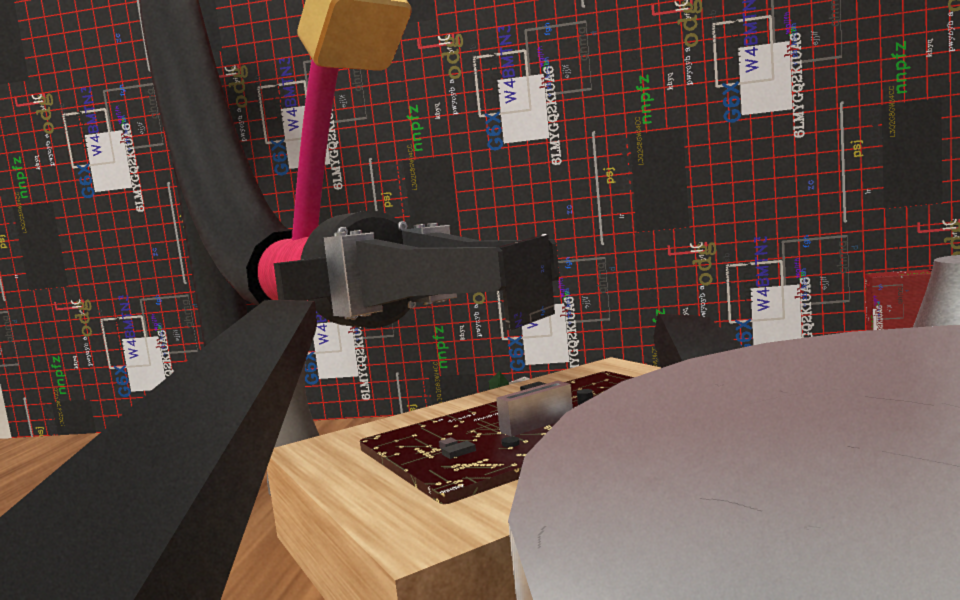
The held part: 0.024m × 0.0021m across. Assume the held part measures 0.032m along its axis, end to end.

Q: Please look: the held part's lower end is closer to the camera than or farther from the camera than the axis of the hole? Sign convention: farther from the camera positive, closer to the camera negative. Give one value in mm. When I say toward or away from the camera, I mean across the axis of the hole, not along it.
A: -2.0

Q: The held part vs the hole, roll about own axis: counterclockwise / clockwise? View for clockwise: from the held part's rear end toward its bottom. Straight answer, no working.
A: counterclockwise

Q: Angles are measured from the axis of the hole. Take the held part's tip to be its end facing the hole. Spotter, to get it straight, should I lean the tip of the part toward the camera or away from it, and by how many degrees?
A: Toward the camera, 7°

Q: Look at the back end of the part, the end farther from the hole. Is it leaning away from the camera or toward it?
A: Toward it

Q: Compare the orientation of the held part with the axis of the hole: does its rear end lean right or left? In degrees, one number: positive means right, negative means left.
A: 0

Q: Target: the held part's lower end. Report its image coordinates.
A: [531, 321]

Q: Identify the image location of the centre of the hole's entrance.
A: [533, 390]

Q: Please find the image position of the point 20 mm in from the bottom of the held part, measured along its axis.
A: [526, 271]

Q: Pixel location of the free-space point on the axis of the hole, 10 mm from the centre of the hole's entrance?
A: [531, 366]

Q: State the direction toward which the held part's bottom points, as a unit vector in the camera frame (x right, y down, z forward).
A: [0.11, 0.96, 0.26]

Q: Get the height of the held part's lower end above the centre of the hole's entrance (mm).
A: 27.8

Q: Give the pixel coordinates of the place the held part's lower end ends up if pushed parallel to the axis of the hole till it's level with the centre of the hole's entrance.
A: [538, 391]

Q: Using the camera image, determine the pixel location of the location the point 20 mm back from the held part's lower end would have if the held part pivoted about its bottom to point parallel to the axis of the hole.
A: [526, 270]
